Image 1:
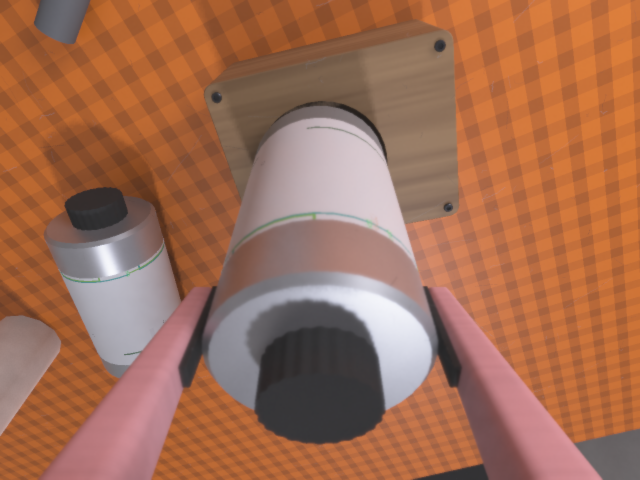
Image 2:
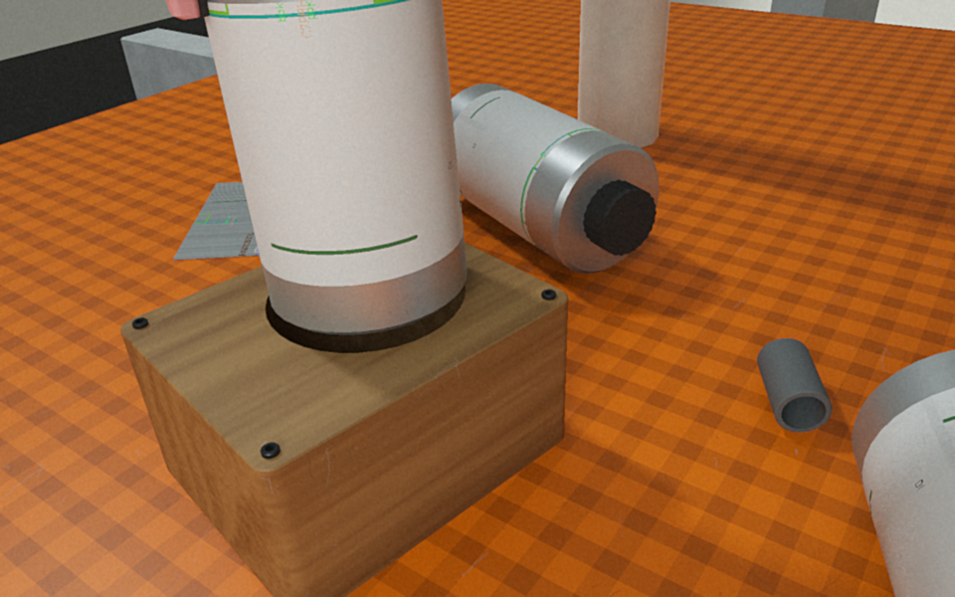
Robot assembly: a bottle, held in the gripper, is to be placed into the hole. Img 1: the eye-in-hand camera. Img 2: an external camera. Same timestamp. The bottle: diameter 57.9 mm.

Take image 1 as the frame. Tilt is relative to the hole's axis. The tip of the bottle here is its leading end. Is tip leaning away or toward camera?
toward
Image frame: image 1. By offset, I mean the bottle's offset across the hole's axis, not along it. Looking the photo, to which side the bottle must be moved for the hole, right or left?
Right
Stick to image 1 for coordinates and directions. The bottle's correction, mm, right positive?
1.3 mm
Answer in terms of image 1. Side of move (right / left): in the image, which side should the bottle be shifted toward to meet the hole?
Right
